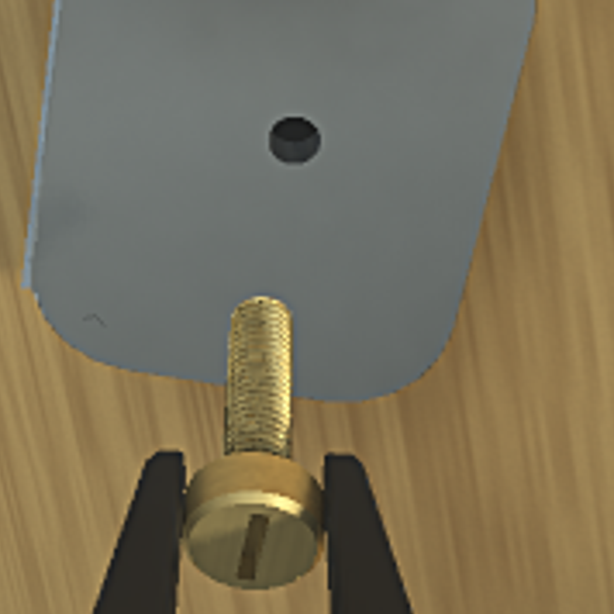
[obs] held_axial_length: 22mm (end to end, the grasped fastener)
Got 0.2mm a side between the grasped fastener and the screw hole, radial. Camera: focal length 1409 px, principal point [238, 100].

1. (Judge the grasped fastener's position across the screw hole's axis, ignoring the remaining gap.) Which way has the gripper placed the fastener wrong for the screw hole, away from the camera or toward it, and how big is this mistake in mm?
Toward the camera, 1 mm.
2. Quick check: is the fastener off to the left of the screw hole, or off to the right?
It's off to the left.
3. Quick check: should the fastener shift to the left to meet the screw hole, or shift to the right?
It should shift to the right.
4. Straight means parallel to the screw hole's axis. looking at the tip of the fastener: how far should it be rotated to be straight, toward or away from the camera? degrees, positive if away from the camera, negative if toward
+9.2°
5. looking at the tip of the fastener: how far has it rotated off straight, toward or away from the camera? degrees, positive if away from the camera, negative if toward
-9.2°
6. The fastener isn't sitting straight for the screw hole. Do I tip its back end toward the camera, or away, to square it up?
Toward
